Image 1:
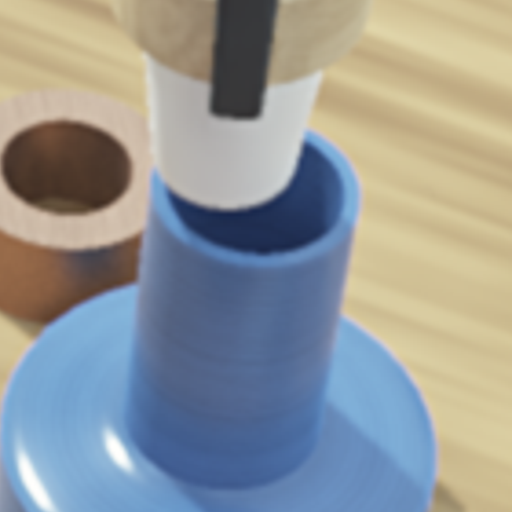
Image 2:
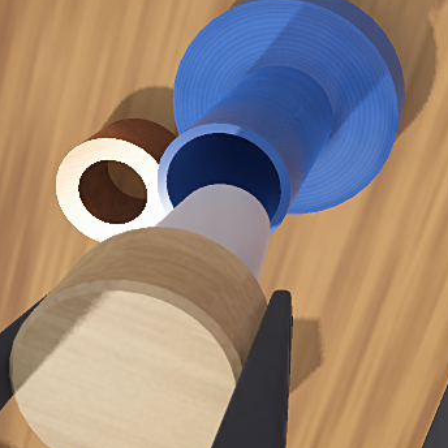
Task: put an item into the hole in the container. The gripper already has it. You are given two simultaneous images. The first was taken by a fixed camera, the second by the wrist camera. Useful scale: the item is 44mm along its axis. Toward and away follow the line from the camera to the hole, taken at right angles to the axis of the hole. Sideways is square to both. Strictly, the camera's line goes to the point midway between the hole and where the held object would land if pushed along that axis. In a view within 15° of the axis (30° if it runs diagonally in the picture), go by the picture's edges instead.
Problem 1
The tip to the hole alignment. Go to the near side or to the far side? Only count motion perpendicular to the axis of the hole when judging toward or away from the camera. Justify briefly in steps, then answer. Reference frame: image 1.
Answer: Image 1: tip at (224, 155), hole at (255, 189)
Image 2: tip at (223, 227), hole at (223, 187)
Let g be the gap along the axis, d the offset away from image 1's camera, and s the offset to the right in image 1
s ≈ -4.7 mm
In image 1 it looks 3.7 mm out along the axis: 0.71 g + 0.7 d = 3.7
In image 2 it looks 4.8 mm across the axis (right is positive): -0.8 d - 0.59 s = 4.8
Solving: g = 7.7 mm, d = -2.5 mm
=> Far side

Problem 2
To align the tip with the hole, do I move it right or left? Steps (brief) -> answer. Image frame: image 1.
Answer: Tip at (224, 155), hole at (255, 189)
Gap along the axis ≈ 7.8 mm
Pushed straight in, it lands at (218, 198)
Its miss has a component of 36.0 px left
Scale that way ≈ 7.68 px/mm
Offset = 36.0 / 7.68 = 4.7 mm
=> Right
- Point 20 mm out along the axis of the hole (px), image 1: (272, 77)
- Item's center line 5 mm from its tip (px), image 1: (226, 127)
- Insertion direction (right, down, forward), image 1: [-0.06, 0.59, 0.80]
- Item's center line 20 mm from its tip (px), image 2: (187, 286)
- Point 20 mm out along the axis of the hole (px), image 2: (185, 235)
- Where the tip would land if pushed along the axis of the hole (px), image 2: (236, 209)
